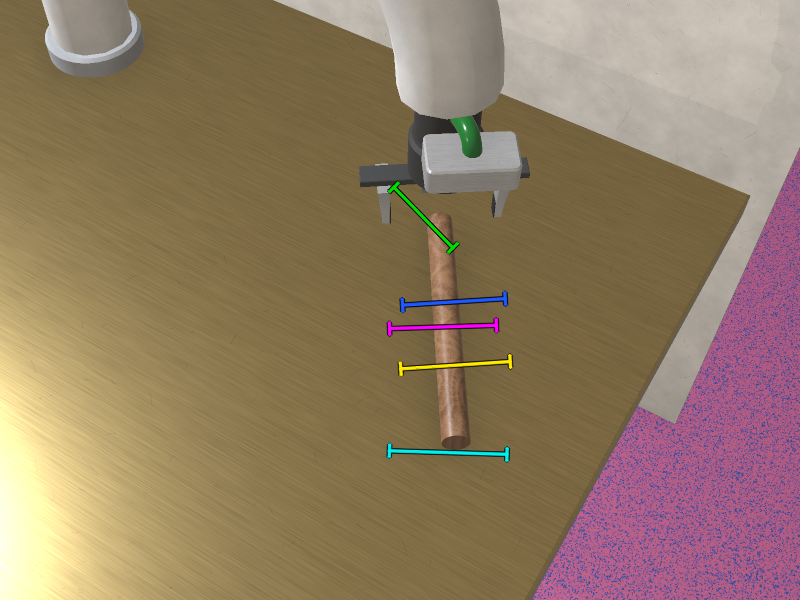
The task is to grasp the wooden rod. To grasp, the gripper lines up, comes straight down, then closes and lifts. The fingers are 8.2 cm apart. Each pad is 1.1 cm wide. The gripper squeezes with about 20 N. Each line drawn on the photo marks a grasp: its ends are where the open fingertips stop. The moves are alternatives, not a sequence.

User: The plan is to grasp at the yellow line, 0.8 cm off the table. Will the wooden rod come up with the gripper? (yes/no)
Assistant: yes

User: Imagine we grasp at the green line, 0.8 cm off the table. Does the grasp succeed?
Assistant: No

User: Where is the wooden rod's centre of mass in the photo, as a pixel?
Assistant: (447, 323)

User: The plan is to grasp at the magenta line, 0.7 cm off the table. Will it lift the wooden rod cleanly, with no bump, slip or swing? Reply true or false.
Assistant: true
